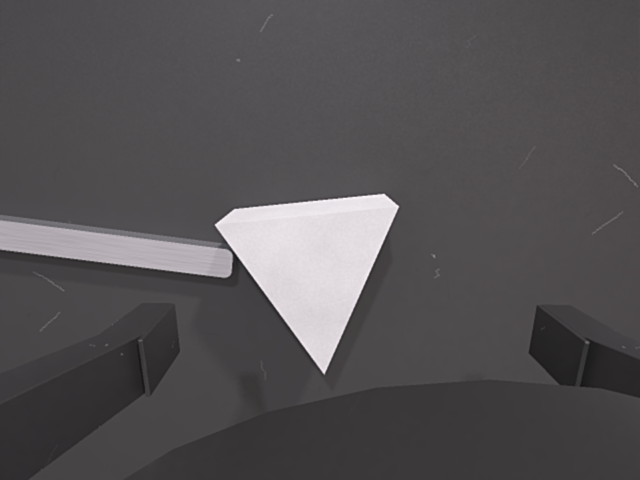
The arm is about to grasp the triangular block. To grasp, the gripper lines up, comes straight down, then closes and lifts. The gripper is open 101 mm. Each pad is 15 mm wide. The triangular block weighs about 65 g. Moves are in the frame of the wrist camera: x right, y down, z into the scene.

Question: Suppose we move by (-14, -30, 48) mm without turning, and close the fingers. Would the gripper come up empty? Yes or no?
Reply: No

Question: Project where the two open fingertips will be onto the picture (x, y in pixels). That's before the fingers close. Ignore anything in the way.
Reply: (188, 227) and (431, 228)

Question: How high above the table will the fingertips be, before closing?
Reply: 15 mm

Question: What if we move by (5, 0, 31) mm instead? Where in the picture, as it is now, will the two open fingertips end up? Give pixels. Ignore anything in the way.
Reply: (224, 307) and (497, 308)

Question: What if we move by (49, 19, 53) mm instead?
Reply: (339, 342) and (574, 343)

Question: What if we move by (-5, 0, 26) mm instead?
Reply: (191, 310) and (474, 311)
